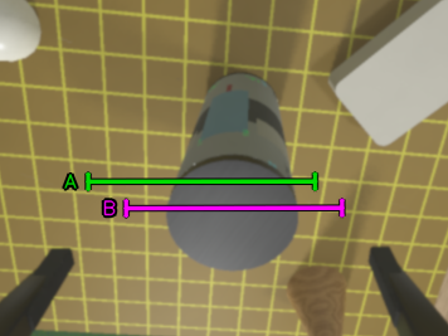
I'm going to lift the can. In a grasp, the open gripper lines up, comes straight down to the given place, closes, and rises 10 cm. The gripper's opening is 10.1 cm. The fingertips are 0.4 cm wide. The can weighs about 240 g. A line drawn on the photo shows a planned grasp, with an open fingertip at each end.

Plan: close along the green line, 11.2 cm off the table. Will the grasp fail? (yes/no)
no
